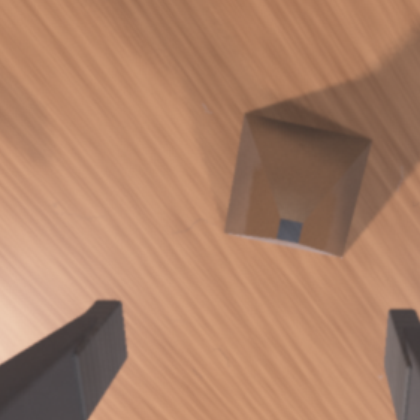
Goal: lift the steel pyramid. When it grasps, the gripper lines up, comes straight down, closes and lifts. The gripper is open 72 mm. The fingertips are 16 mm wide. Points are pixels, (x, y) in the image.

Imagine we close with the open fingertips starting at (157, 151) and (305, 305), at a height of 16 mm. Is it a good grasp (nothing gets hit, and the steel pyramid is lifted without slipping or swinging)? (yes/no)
no
